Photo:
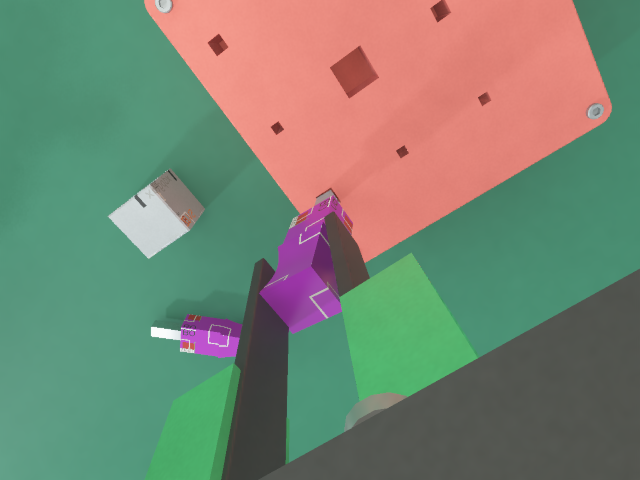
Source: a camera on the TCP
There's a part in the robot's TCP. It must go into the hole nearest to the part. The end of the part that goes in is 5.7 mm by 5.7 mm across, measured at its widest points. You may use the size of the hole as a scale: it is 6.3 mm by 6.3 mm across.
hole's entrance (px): (328, 199)
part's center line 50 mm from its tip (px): (305, 287)
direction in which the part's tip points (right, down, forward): [0.13, -0.49, 0.86]
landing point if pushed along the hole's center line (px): (328, 199)
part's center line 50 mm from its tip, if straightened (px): (331, 272)

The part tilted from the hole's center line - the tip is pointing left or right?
right

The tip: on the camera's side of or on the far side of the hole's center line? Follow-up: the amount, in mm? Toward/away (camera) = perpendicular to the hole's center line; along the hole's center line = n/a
0 mm

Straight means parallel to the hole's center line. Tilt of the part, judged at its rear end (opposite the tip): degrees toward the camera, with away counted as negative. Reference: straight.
-5°

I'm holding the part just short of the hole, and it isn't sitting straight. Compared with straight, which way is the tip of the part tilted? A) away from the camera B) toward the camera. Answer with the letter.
B
